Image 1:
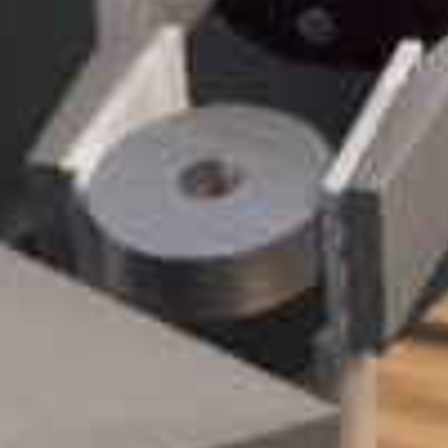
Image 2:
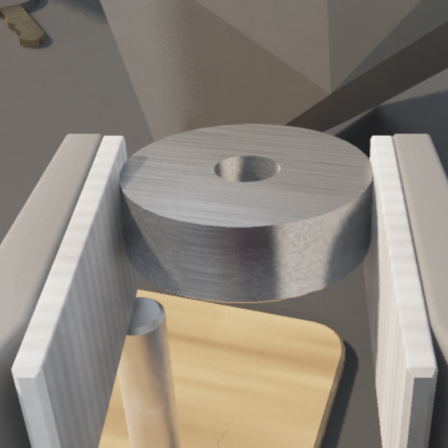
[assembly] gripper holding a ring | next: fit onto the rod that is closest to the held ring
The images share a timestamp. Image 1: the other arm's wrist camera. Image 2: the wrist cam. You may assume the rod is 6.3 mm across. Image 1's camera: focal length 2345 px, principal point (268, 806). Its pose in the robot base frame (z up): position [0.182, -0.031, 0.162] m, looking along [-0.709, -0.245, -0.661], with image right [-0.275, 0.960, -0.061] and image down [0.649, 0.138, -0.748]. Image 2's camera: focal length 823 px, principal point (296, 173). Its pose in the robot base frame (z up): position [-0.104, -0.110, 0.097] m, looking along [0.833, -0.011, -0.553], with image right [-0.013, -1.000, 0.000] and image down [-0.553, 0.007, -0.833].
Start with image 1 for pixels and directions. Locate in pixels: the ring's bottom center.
(219, 243)
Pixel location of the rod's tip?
(342, 335)
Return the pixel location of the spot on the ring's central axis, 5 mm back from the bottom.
(213, 204)
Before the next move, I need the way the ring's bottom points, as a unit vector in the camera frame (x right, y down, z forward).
[0.11, 0.63, 0.77]
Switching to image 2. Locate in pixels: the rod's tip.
(136, 312)
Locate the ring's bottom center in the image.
(249, 238)
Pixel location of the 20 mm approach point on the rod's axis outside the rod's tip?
(115, 164)
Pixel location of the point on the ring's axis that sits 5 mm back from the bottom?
(247, 196)
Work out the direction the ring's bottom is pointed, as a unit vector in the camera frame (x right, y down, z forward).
[0.00, 0.91, 0.41]
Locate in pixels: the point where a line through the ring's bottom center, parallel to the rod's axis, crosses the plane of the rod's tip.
(251, 308)
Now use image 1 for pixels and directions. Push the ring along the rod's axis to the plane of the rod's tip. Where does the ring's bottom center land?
(226, 327)
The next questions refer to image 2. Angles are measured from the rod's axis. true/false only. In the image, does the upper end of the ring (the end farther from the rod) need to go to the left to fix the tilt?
true
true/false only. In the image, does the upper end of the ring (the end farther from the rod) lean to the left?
false
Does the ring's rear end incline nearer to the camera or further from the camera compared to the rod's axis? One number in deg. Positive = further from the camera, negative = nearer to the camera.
9
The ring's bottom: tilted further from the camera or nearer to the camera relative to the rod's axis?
nearer
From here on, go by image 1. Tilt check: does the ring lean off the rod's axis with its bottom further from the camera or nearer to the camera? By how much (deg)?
further, 9°
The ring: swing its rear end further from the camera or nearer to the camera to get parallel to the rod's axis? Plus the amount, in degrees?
further, 9°
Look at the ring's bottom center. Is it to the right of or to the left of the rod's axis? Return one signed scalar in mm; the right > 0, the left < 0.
-12.6
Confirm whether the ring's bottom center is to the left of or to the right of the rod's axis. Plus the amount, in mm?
left, 12.6 mm
